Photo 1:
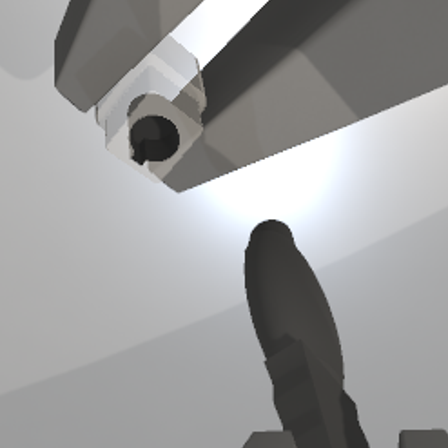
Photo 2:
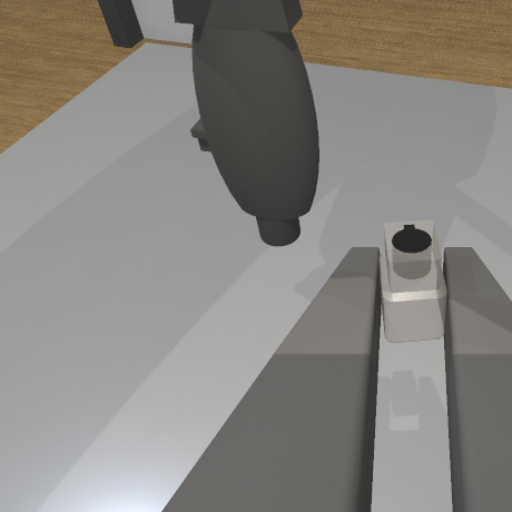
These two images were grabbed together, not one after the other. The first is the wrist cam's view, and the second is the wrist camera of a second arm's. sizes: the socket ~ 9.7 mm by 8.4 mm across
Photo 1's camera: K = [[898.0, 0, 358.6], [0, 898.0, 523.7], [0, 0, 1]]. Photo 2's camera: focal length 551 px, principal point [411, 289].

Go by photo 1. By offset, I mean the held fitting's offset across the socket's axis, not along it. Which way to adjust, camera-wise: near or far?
Near.
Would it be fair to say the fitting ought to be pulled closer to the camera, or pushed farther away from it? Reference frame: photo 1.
pulled
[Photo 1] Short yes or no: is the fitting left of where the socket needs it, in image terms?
No
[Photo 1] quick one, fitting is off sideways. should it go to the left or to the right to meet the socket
to the left
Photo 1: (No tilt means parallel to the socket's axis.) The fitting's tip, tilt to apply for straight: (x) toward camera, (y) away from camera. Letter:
x
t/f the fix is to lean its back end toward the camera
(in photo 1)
false
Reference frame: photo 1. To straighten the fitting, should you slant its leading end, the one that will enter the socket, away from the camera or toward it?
toward
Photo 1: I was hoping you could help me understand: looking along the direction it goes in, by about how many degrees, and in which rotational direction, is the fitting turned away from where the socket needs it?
15° clockwise
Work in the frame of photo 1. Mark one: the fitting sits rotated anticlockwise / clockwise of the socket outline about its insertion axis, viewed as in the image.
clockwise
